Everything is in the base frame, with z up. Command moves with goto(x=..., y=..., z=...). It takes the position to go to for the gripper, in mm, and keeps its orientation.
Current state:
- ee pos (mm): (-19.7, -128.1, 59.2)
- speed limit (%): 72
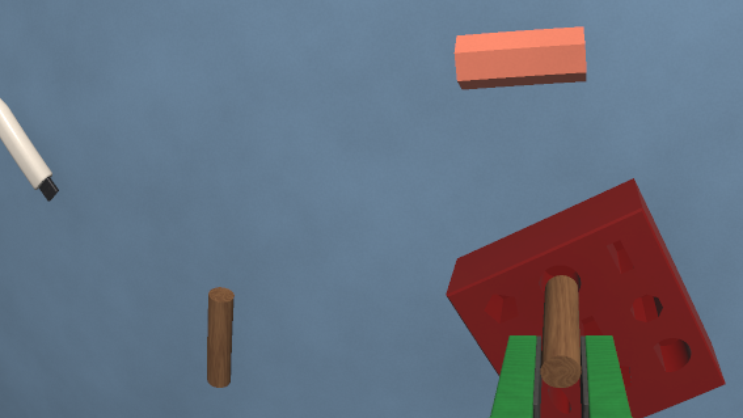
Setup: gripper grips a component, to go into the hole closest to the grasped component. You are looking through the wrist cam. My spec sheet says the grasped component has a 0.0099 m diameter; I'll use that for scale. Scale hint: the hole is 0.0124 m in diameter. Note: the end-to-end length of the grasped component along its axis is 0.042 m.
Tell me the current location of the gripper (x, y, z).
(-19.7, -128.1, 59.2)
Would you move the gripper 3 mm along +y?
goto(x=-19.7, y=-125.1, z=59.2)
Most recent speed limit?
72%
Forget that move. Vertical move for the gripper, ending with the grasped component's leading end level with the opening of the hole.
goto(x=-19.7, y=-128.1, z=59.0)
